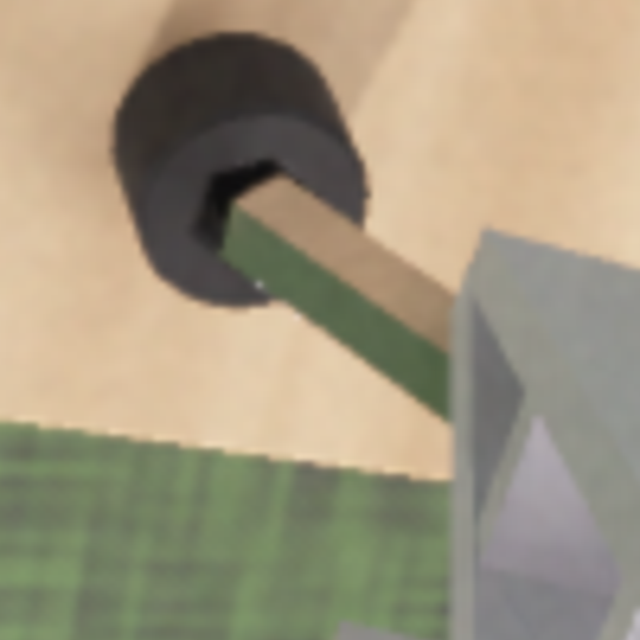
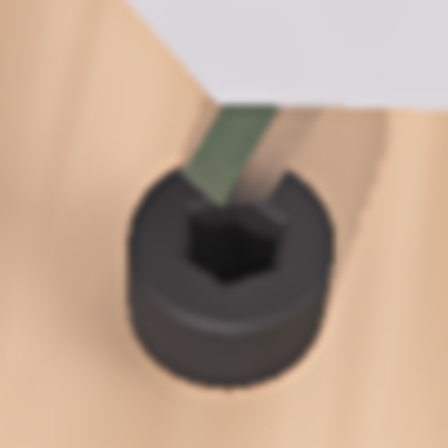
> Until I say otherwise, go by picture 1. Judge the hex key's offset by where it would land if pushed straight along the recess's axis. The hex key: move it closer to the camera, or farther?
Farther
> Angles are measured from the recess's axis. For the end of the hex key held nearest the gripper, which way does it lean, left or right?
right
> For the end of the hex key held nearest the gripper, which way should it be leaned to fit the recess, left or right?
left
